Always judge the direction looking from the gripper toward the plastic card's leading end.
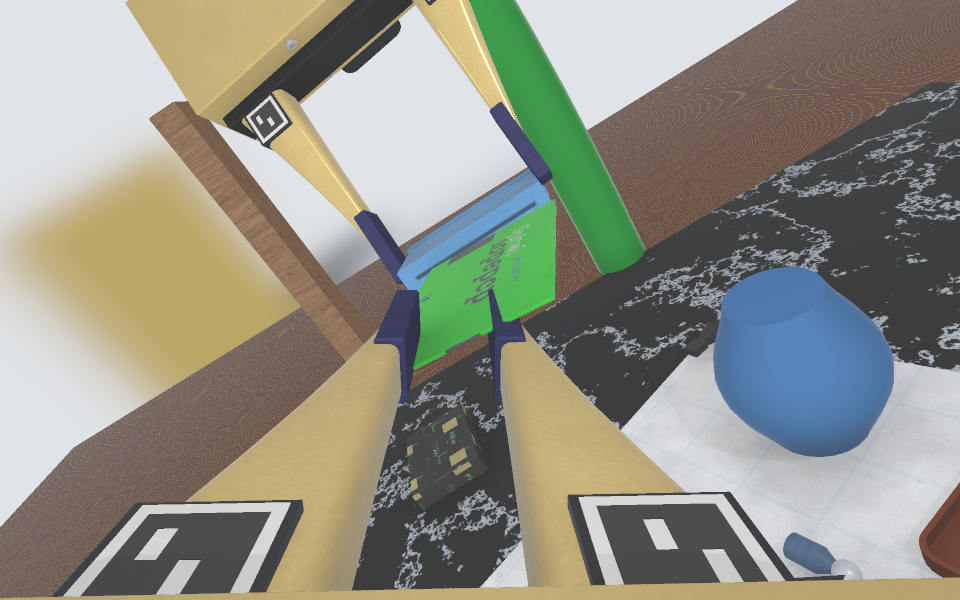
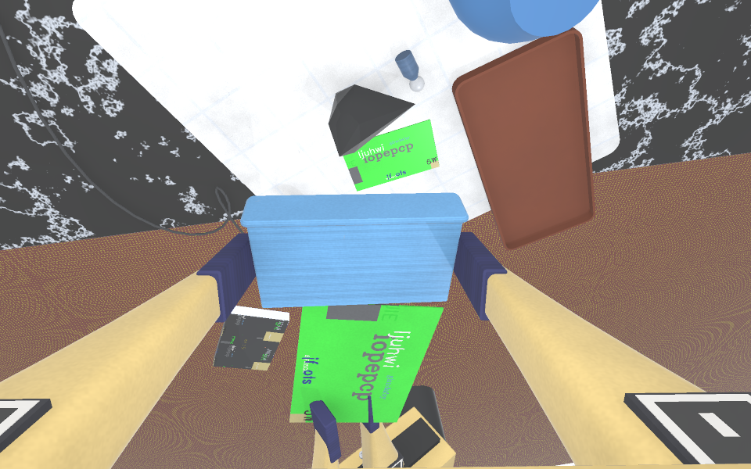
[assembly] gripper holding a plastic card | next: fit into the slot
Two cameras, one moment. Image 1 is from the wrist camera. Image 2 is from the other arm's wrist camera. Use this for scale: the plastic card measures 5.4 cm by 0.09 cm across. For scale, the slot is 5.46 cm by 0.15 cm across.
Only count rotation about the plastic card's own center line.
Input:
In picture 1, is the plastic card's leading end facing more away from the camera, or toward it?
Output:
Away

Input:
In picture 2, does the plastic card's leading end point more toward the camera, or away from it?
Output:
Toward

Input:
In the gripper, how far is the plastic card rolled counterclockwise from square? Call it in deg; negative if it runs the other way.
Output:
32
